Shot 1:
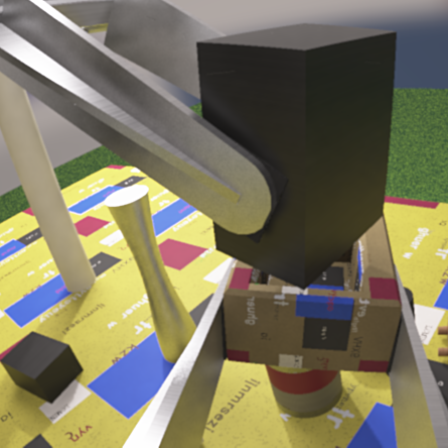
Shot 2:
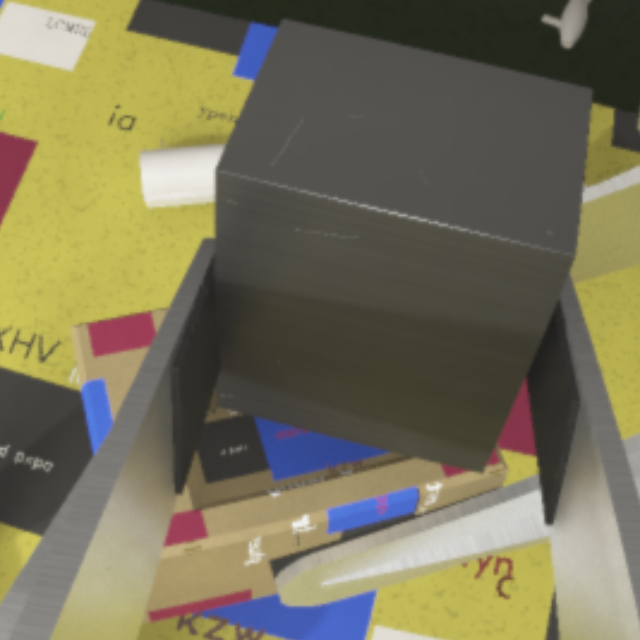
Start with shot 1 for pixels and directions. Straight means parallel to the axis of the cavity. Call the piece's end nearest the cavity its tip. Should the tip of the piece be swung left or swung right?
It should be swung left.
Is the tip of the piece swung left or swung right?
It's swung right.
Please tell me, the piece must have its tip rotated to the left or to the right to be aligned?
To the left.
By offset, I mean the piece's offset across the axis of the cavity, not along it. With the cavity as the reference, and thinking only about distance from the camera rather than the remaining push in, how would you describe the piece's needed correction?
Further from the camera
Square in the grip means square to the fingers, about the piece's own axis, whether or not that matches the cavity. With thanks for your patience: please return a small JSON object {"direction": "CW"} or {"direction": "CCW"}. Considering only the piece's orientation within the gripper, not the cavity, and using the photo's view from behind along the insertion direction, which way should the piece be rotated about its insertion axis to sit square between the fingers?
{"direction": "CCW"}
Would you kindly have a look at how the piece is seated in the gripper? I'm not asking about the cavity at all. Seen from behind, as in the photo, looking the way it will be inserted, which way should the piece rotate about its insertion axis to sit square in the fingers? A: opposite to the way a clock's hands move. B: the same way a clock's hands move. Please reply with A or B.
A
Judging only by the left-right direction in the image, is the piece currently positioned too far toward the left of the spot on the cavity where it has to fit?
Yes
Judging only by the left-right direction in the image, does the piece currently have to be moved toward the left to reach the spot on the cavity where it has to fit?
No
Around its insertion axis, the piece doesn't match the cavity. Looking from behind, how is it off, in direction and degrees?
Clockwise by 31°
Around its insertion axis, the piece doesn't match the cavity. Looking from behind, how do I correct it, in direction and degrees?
Counter-clockwise by 31°
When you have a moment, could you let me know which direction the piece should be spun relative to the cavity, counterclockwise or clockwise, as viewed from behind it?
Counterclockwise
